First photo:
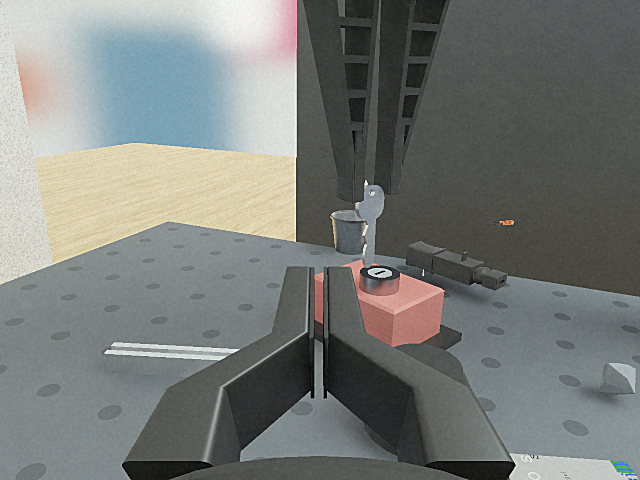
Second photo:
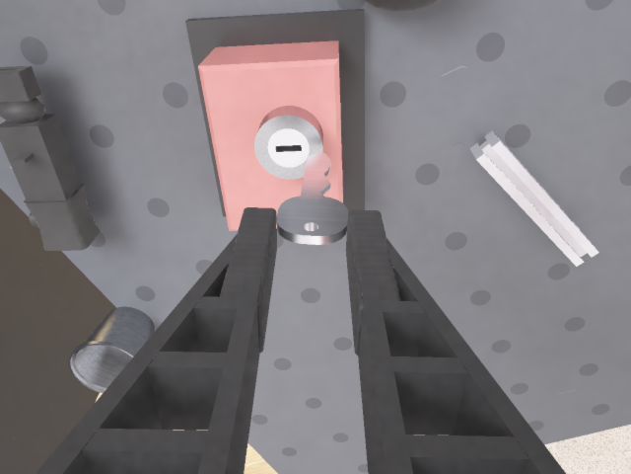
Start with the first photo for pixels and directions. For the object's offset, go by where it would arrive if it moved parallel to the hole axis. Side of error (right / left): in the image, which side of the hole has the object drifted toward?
Left
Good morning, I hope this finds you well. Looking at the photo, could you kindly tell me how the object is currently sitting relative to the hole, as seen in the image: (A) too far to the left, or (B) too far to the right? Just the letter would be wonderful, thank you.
A
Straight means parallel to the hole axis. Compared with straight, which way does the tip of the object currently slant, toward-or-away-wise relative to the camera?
Toward the camera
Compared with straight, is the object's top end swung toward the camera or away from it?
The top end is swung away from the camera.
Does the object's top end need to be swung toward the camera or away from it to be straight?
The top end needs to be swung toward the camera.
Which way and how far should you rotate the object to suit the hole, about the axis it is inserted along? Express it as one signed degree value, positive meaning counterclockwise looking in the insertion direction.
+5°
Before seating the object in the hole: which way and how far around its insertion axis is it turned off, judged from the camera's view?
clockwise 5°
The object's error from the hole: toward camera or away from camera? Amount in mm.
Toward camera, 8.8 mm.
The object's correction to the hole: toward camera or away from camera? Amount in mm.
Away from camera, 8.8 mm.
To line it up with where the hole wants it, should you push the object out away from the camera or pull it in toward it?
Push out
